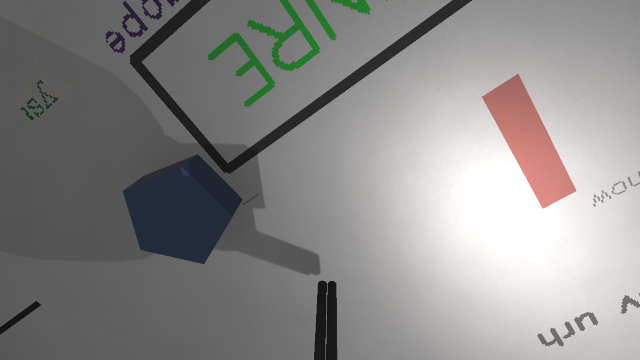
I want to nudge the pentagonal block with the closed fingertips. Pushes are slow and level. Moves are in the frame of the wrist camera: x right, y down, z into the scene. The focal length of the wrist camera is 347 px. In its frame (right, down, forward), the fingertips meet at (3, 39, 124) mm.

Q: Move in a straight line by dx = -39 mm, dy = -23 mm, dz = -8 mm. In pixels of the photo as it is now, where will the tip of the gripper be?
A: (211, 228)

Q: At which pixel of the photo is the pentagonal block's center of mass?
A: (184, 210)

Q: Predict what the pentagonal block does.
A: It slides along with almost no turn.
